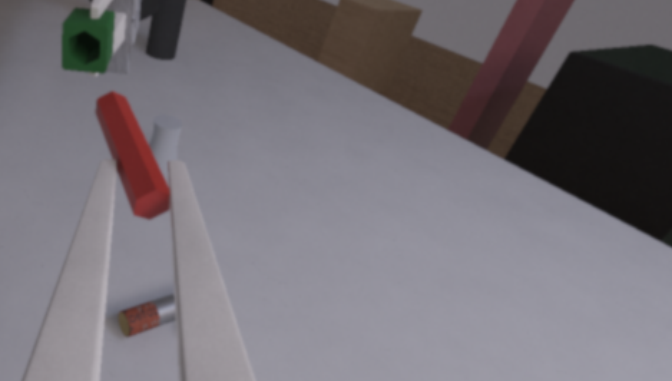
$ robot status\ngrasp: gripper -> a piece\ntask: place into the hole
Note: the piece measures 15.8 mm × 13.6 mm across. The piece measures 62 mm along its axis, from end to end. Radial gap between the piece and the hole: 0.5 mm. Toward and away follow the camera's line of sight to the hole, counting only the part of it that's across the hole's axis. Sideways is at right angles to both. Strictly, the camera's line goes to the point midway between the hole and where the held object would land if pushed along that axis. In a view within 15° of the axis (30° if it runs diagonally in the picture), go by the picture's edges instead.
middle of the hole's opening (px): x=84, y=48
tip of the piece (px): x=110, y=105
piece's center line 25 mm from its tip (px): x=125, y=139
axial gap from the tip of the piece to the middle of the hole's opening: 14.3 mm
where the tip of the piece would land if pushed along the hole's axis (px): x=114, y=92
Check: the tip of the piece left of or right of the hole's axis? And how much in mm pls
20.8 mm right
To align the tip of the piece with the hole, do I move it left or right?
left
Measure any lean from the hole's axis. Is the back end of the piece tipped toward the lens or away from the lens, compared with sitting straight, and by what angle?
Away from the lens, 3°
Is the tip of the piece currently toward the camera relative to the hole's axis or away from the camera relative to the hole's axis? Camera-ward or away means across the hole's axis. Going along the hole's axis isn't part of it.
away
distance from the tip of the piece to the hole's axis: 25.6 mm
